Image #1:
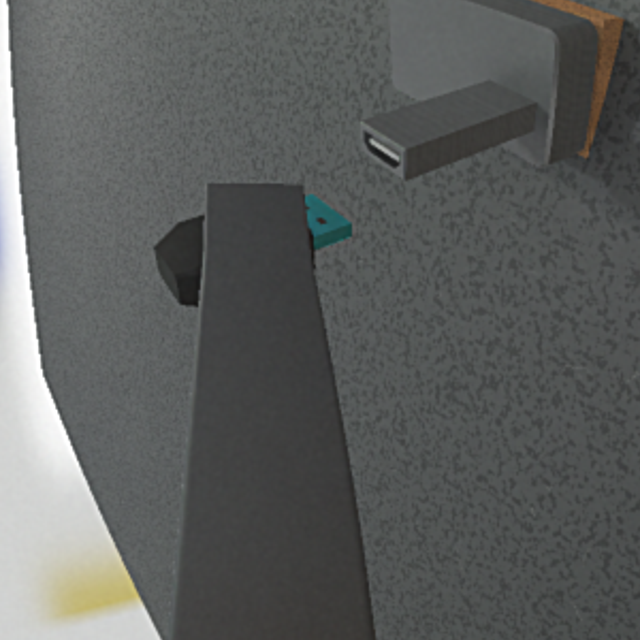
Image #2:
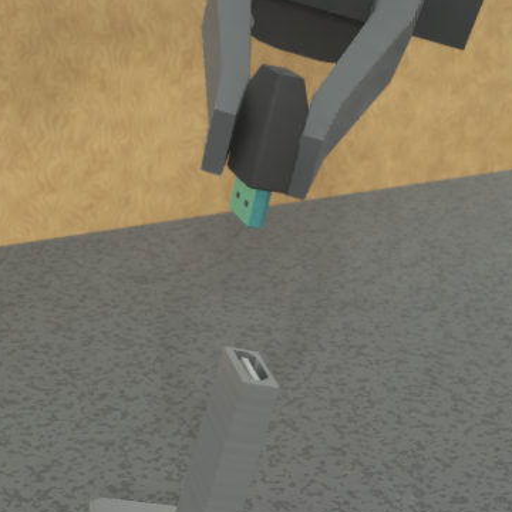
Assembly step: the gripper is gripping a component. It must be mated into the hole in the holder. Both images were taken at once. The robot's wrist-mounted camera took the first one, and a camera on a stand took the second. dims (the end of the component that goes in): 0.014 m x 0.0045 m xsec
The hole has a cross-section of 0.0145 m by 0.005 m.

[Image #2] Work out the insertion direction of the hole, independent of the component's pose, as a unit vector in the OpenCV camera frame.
[-0.26, 0.92, 0.29]

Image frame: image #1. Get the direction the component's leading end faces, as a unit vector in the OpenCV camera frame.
[0.91, -0.30, 0.27]

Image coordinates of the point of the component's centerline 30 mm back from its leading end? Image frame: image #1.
(186, 268)

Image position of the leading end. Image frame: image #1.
(332, 217)

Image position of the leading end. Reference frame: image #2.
(247, 218)

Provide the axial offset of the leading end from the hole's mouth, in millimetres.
26.3 mm

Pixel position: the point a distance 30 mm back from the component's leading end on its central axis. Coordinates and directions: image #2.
(278, 87)

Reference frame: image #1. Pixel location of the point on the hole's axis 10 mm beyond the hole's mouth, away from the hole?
(345, 163)

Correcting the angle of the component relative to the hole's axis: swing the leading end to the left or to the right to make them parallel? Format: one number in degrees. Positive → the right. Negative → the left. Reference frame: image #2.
-2

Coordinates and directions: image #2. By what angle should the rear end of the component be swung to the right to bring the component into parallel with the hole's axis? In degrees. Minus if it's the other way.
+2

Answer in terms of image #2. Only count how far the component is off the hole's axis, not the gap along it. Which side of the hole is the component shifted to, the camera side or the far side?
The far side, 18.4 mm.

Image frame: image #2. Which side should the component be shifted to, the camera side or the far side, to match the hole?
The camera side, 18.4 mm.

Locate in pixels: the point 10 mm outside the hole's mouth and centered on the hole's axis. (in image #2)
(264, 323)

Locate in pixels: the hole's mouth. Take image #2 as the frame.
(251, 365)

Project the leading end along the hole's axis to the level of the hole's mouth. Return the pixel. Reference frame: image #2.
(216, 325)

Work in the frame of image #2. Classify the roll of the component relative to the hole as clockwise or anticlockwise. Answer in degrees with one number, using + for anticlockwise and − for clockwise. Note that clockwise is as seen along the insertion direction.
+3

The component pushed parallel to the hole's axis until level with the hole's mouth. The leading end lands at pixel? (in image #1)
(439, 176)

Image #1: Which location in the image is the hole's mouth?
(381, 150)
